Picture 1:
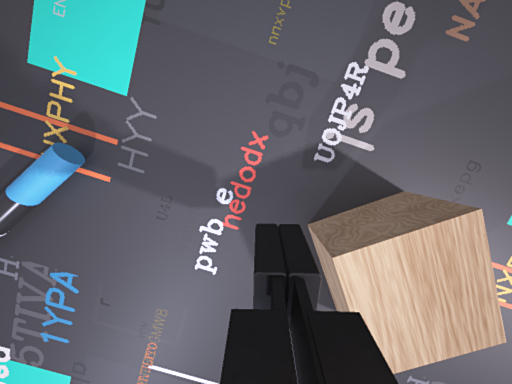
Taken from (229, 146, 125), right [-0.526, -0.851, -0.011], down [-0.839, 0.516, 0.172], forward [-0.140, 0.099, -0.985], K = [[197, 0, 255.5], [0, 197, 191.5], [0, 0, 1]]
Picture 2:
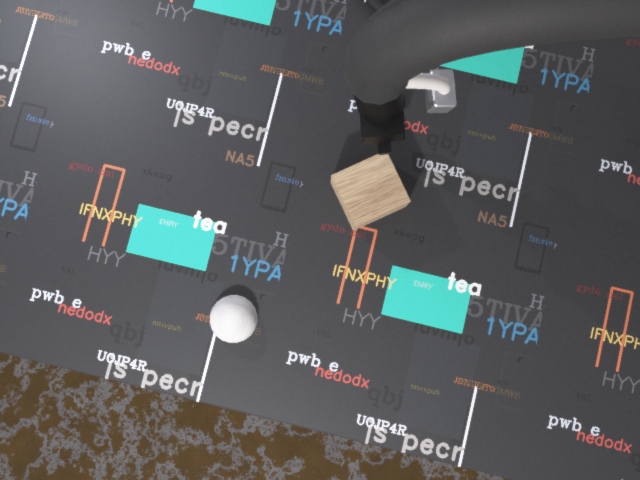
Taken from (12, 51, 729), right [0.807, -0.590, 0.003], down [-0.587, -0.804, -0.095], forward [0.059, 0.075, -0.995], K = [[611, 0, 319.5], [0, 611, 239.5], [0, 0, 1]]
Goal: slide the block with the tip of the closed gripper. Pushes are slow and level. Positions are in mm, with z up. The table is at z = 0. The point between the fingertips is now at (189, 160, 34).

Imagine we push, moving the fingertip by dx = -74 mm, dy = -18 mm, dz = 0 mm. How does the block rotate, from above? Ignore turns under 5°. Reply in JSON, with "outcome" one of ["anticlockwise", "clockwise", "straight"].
{"outcome": "anticlockwise"}

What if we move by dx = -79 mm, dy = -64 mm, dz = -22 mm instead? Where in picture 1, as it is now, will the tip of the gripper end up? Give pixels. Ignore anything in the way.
(426, 281)

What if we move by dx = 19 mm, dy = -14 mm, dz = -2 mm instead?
(282, 196)

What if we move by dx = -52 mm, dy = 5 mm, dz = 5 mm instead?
(322, 336)

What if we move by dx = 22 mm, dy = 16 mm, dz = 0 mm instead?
(224, 225)
